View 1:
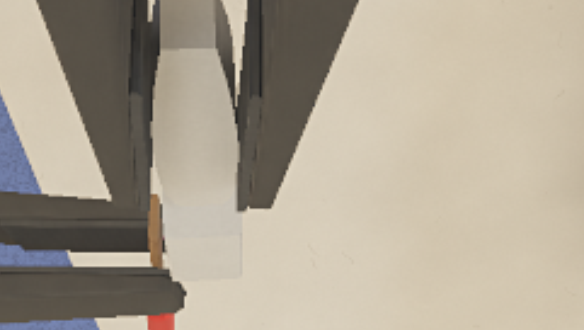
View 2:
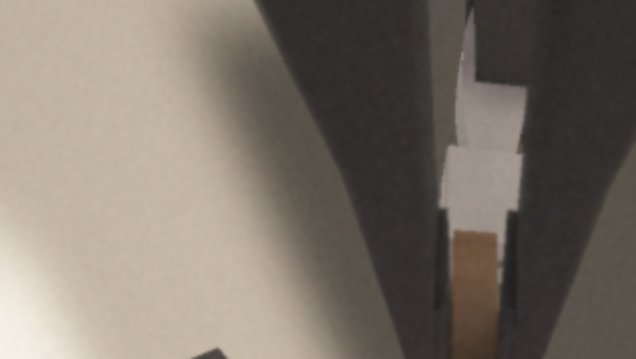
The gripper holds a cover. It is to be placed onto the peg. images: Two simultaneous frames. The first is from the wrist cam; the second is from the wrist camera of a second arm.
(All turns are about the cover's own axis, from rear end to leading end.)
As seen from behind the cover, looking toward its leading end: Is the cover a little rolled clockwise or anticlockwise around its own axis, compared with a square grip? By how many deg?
Anticlockwise, 2.9 deg
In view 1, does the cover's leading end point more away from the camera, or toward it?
Away
